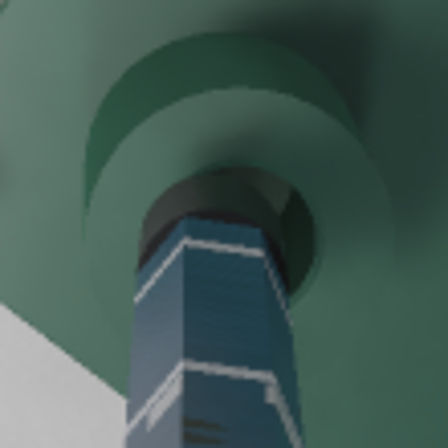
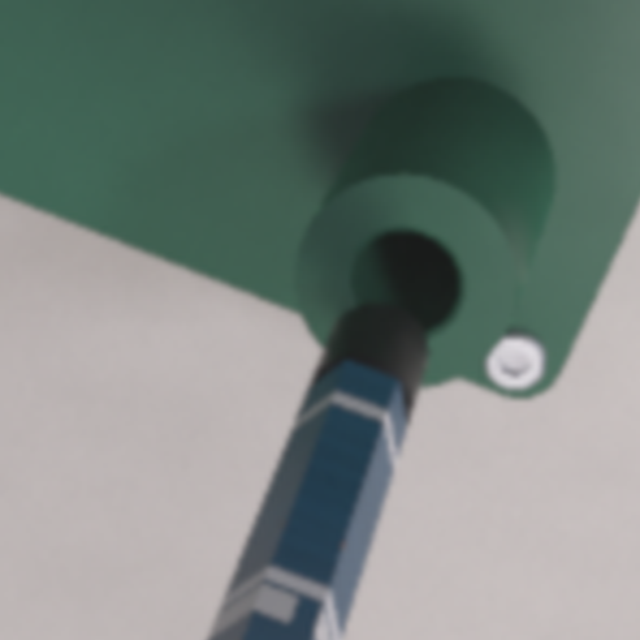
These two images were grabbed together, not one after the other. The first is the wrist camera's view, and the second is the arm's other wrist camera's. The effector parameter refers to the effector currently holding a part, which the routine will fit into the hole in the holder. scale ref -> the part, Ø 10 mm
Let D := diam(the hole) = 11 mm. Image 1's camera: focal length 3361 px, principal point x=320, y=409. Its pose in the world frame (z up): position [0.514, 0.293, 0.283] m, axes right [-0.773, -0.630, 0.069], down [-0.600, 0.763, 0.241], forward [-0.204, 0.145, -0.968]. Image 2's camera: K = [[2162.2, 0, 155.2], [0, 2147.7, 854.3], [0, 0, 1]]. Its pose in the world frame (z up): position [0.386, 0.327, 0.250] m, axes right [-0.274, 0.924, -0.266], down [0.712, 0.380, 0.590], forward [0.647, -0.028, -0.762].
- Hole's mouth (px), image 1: x=240, y=242
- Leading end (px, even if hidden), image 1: x=211, y=241
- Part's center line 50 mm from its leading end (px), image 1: x=215, y=440
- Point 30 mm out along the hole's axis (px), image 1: x=262, y=334
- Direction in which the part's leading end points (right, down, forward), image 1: [-0.04, -0.27, 0.96]
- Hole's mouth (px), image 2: x=404, y=285
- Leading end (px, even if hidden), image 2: x=379, y=346
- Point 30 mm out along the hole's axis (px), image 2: x=343, y=416
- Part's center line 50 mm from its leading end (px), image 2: x=283, y=618
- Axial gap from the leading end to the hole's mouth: 8.4 mm
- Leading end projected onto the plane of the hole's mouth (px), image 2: x=395, y=311
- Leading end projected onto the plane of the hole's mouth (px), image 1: x=207, y=218
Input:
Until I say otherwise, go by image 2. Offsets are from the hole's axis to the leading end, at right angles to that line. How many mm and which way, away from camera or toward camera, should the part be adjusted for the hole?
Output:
2.9 mm toward the camera.
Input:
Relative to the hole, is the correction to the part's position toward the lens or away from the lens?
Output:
Toward the lens
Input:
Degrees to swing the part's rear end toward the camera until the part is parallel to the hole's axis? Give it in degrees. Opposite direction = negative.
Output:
0.5
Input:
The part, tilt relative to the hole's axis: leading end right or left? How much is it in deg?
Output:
Left, 2.3°
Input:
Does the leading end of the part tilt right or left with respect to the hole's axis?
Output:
Left
